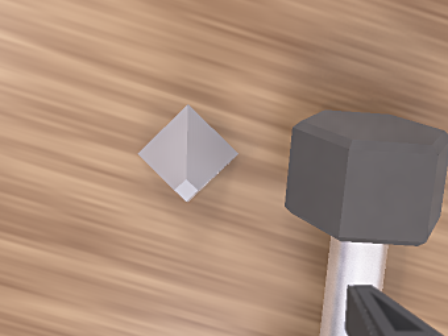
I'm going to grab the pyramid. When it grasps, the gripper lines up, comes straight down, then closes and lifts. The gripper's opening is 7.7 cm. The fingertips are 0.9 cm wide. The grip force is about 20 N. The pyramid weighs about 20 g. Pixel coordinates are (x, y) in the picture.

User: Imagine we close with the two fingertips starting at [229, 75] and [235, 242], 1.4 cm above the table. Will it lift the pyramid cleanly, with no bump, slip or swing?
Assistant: No
